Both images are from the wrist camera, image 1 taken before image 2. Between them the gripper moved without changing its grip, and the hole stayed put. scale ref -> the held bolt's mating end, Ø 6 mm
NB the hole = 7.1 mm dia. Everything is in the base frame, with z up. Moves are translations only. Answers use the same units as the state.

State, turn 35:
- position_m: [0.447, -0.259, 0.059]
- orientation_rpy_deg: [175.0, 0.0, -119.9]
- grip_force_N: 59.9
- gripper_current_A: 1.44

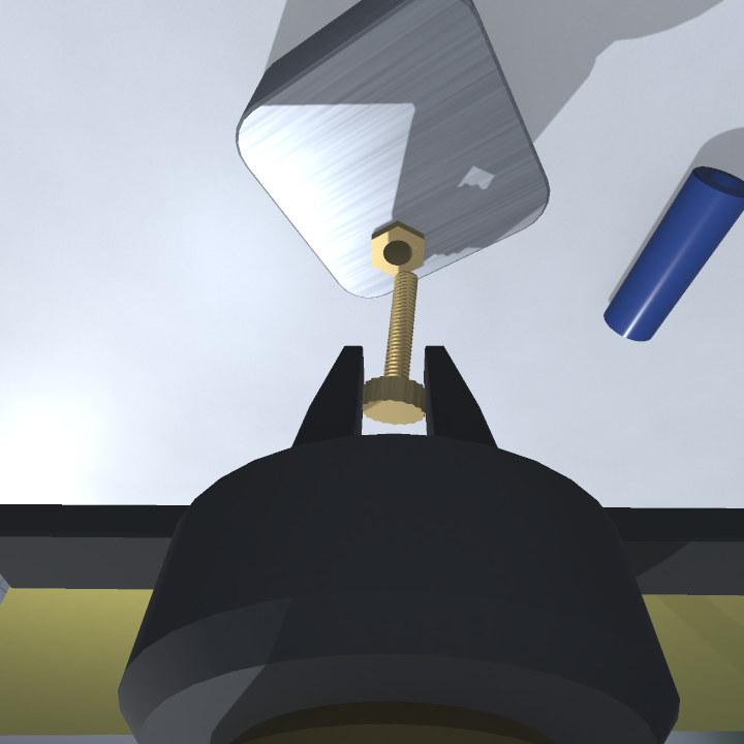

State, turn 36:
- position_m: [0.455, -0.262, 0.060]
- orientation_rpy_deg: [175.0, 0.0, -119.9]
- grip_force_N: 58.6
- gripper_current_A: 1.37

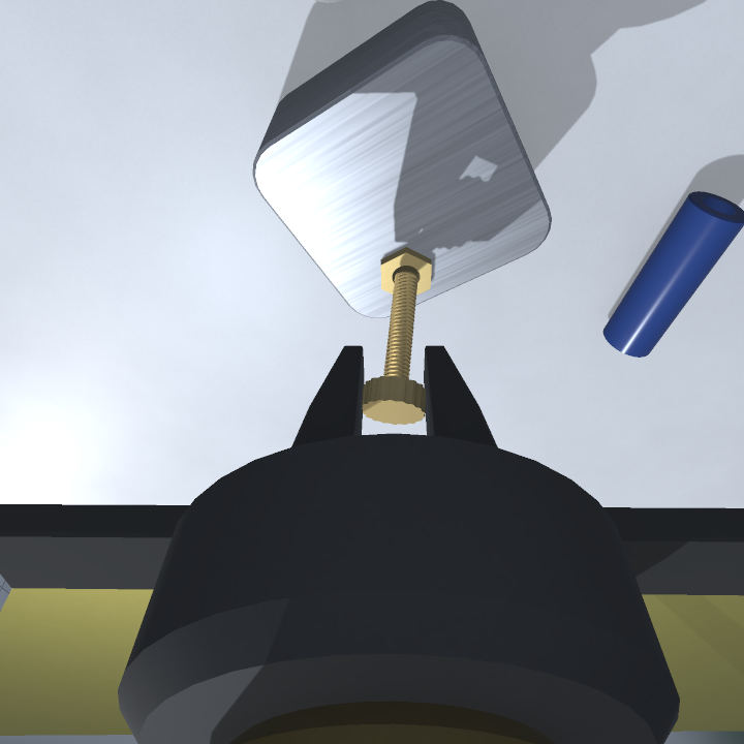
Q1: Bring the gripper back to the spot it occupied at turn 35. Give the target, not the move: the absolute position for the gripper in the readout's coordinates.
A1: [0.447, -0.259, 0.059]

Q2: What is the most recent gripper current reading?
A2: 1.37 A
